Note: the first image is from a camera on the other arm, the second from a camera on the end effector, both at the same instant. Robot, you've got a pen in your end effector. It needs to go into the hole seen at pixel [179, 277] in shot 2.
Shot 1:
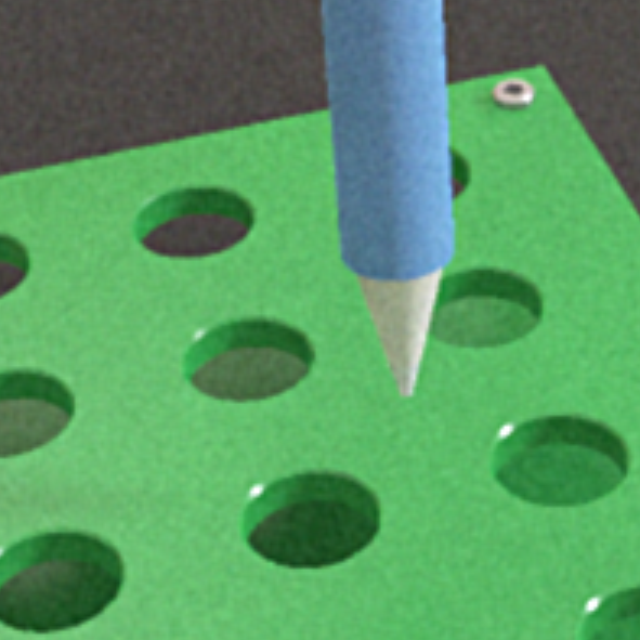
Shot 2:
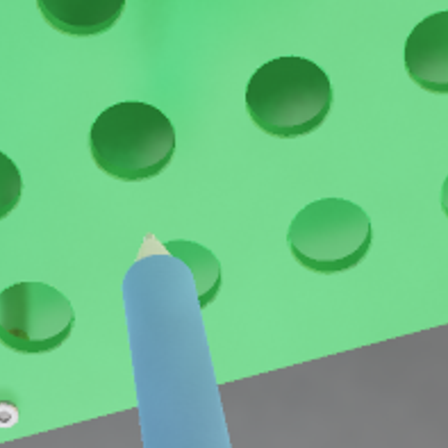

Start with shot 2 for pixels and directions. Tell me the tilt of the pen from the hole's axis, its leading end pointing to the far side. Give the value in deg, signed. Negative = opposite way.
0
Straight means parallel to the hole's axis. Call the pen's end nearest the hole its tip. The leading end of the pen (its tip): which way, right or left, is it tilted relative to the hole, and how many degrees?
Left, 5°
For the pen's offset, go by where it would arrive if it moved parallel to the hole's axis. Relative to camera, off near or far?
Near
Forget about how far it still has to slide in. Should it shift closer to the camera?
No
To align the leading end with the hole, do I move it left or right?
Right
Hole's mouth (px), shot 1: (559, 458)
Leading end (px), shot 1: (406, 393)
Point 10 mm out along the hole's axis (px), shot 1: (558, 377)
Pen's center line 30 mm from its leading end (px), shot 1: (388, 107)
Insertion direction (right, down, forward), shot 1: [0.05, 0.82, 0.58]
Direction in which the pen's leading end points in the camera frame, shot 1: [0.06, 0.86, 0.50]
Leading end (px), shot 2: (149, 235)
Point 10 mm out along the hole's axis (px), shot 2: (180, 309)
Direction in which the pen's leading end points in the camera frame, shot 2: [-0.13, -0.40, 0.91]
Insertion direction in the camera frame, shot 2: [-0.04, -0.41, 0.91]
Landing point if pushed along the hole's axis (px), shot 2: (149, 197)
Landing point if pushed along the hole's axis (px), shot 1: (411, 495)
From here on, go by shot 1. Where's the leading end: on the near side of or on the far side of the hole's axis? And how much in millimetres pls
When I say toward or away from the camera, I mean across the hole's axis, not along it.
Near side, 5 mm
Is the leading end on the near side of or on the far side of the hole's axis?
Near side
